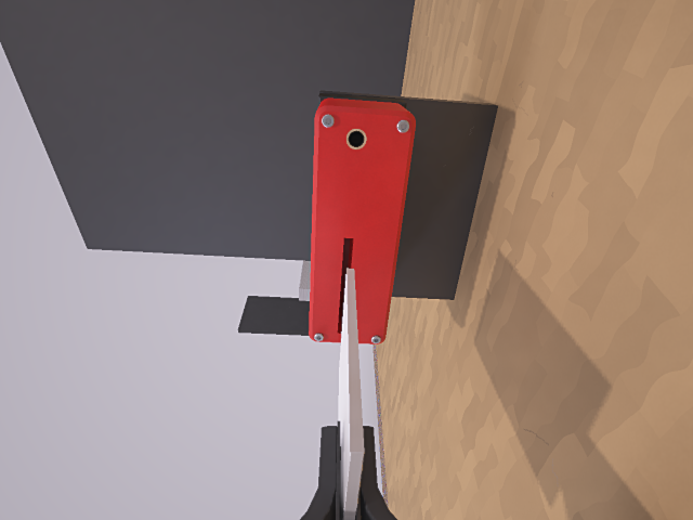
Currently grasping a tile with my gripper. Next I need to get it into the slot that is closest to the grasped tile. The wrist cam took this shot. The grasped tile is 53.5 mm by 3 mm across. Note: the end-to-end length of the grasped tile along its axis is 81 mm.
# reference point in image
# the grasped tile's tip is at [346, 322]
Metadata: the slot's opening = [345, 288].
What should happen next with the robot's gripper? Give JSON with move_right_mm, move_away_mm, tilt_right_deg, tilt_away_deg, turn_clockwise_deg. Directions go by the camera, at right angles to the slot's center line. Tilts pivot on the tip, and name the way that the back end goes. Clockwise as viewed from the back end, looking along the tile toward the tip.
{"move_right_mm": -0.3, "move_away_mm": -0.2, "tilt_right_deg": 0, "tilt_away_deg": 0, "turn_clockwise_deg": 0}
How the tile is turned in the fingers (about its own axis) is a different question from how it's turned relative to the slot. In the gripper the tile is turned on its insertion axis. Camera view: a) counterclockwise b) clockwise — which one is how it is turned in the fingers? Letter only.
b
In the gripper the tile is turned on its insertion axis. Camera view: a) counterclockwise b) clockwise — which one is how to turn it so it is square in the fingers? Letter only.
a
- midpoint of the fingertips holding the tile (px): [347, 437]
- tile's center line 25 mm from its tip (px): [346, 363]
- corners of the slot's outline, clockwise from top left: [343, 237], [353, 238], [345, 333], [337, 333]
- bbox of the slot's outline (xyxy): [337, 237, 353, 333]
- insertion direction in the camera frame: [-0.02, -0.45, 0.89]
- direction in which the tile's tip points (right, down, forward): [-0.02, -0.45, 0.89]
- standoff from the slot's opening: 27 mm
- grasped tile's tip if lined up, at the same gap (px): [345, 322]
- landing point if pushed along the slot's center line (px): [345, 289]
